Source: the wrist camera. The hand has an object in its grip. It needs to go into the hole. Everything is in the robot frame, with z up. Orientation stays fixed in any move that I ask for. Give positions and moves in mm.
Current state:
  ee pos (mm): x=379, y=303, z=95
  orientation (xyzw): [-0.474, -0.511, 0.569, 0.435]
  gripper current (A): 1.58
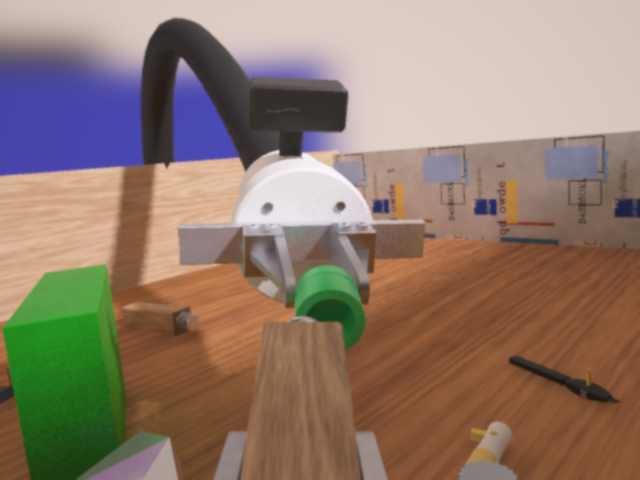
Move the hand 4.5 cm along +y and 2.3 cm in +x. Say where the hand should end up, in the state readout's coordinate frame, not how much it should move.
x=402, y=348, z=95
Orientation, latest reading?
[-0.474, -0.511, 0.569, 0.435]
